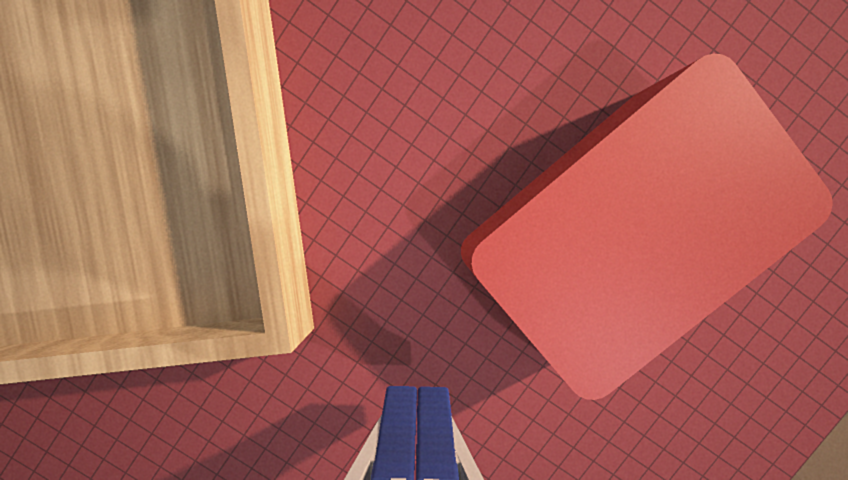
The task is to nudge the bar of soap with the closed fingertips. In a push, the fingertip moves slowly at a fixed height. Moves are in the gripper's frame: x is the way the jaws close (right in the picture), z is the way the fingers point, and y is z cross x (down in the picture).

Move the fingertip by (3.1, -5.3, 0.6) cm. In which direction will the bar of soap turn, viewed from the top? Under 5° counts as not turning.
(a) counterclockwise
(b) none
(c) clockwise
c
